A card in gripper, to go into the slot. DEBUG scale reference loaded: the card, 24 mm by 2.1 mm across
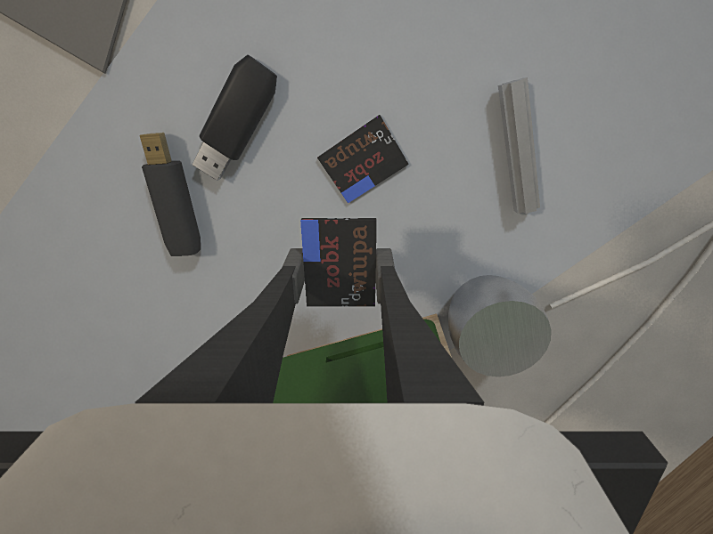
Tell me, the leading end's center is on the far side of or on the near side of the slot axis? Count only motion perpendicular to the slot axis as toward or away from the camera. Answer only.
near side
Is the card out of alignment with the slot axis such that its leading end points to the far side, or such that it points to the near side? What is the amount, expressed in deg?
far side, 5.7 degrees
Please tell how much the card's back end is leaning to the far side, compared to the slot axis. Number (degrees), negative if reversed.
-5.7
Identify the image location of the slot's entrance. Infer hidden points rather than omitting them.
(357, 351)
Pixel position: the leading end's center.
(341, 305)
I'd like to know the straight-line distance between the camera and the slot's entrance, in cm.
14.8 cm
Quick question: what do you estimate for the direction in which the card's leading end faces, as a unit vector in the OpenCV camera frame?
[0.00, 0.91, 0.42]
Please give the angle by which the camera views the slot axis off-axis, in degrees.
55.6 degrees
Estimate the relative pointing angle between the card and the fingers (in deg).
90.0 degrees
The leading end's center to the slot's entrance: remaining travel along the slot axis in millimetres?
22 mm
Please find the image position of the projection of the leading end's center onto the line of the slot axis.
(337, 303)
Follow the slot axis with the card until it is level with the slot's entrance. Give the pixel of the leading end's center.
(361, 354)
